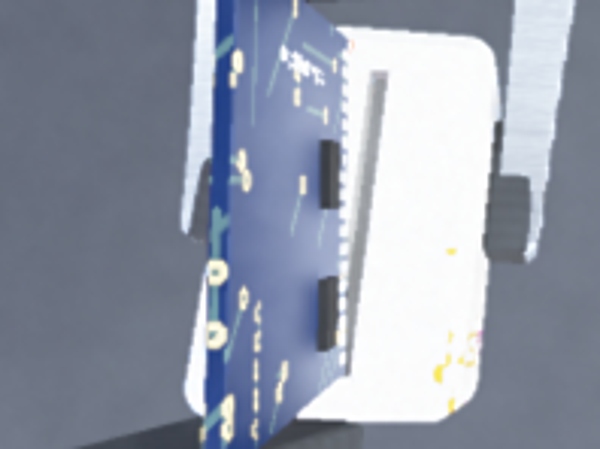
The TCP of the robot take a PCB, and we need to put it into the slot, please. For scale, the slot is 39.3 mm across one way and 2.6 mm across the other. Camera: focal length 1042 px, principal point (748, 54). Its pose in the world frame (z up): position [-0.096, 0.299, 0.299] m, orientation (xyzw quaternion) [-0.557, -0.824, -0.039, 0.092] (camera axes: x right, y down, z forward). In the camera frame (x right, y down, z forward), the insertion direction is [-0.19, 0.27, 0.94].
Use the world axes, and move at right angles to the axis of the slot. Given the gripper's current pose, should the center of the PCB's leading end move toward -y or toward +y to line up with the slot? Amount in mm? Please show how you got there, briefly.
Move to the right ≈ 0.0 mm, along [-0.33, 0.94, 0.01]
Move toward the bottom of the picture ≈ 0.0 mm, along [0.92, 0.32, 0.23]
y: 0.0 × 0.94 + 0.0 × 0.32 = 0.0 mm
Answer: 0.0 mm
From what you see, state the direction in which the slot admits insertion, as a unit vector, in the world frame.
[0.22, 0.09, -0.97]
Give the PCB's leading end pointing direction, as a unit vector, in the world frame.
[0.09, 0.04, -0.99]
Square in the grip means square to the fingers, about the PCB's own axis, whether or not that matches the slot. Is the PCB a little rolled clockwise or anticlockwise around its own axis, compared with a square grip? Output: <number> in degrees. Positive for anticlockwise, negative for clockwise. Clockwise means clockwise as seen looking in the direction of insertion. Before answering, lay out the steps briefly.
Across its leading end, its midline runs from (338, 374) to (342, 39)
Square in the fingers, that would run from (330, 374) to (349, 39)
So it's rolled about 2° anticlockwise
Answer: +2
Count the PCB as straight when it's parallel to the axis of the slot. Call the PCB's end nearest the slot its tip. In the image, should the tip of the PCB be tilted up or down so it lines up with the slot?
down
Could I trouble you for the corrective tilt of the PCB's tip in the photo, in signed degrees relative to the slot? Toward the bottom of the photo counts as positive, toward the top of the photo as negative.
+8°
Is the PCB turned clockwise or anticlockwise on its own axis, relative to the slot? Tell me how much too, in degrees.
5° anticlockwise
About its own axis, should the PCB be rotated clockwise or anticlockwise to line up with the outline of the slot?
Clockwise
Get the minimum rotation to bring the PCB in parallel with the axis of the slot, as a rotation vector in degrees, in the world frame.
[3, -7, 0]
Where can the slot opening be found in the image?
(359, 217)
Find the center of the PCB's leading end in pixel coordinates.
(340, 203)
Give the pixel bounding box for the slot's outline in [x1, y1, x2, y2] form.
[326, 67, 389, 379]
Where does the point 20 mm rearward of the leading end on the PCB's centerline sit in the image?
(300, 203)
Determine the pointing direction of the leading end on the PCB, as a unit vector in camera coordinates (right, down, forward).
[-0.19, 0.14, 0.97]
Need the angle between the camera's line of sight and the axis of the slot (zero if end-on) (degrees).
12
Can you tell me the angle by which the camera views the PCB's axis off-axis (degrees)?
10
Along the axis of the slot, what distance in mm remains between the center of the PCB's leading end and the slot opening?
Unclear when looking along the axis: roughly 7 to 22 mm. A look from the side would help.
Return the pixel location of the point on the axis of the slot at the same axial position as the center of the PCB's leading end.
(340, 203)
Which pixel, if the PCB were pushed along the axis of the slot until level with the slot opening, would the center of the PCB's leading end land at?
(359, 217)
